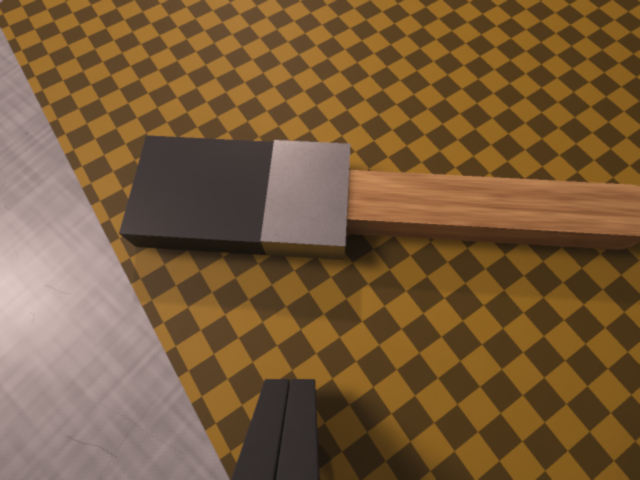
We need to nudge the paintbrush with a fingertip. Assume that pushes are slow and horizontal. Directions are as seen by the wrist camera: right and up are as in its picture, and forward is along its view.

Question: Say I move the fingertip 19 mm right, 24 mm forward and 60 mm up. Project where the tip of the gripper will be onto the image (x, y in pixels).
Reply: (351, 194)

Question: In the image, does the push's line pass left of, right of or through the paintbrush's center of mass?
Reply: Through it

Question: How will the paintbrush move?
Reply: It slides along with almost no turn.
